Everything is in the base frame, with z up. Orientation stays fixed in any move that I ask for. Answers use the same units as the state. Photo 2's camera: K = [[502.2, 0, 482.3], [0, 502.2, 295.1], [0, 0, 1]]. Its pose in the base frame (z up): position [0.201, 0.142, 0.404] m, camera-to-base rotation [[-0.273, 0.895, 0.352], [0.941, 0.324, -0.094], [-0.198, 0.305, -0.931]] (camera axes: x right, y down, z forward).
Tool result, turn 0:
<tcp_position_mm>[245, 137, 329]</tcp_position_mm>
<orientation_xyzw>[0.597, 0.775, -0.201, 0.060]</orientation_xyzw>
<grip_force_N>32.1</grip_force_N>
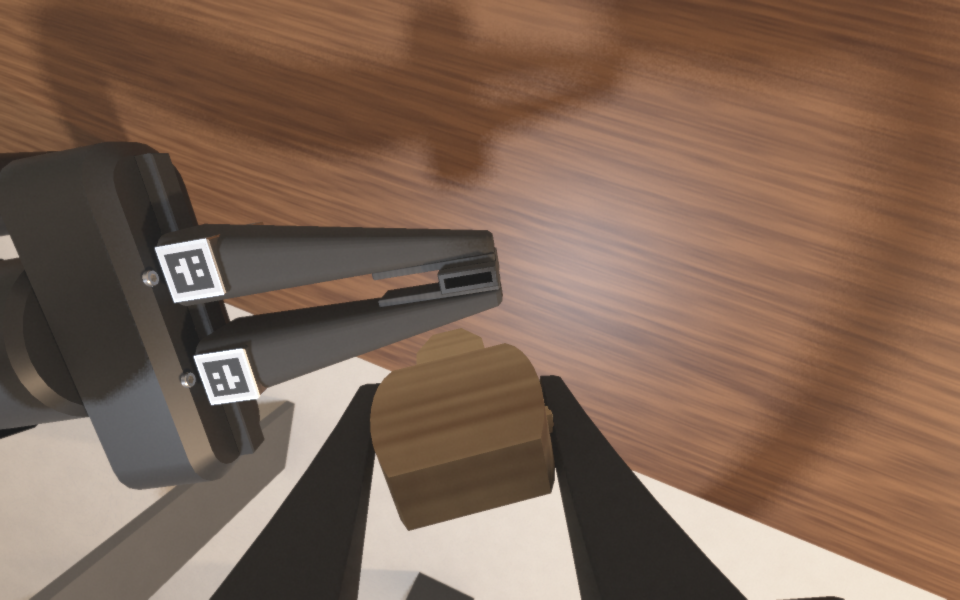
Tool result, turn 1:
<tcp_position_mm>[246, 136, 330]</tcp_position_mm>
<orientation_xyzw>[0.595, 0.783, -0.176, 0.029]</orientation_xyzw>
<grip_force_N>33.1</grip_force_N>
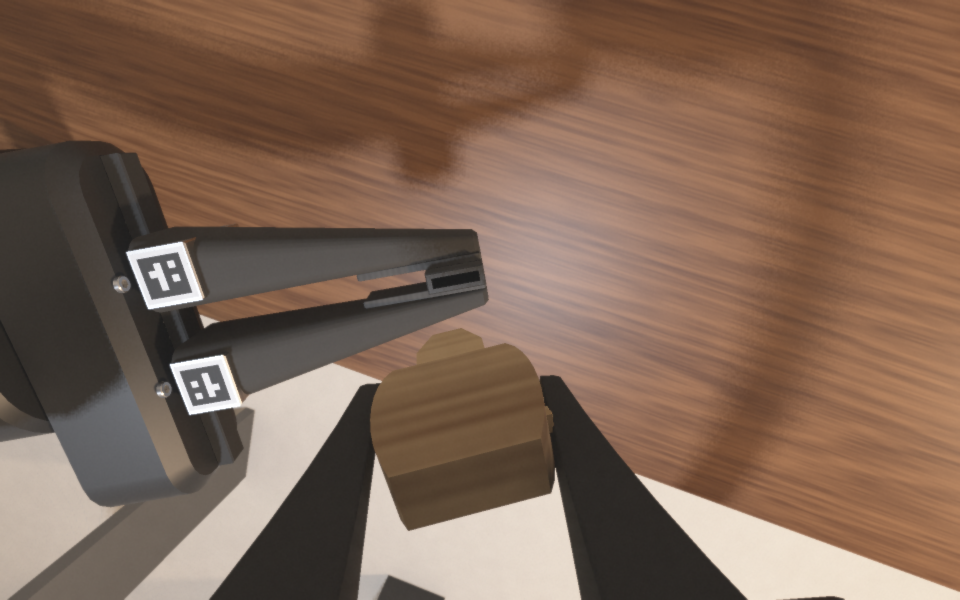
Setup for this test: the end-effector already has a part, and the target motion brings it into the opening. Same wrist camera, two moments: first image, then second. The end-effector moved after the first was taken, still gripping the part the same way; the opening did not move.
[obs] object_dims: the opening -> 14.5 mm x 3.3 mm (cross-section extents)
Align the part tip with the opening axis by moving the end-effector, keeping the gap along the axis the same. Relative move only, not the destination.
[0, 1, 0]
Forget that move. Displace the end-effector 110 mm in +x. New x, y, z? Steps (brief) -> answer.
Now at [246, 136, 330]
Move by [110, 0, 0]
x: 246 + 110 = 356
y: 136 + 0 = 136
z: 330 + 0 = 330
Answer: [356, 136, 330]
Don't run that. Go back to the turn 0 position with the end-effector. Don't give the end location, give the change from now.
[-1, 1, -1]
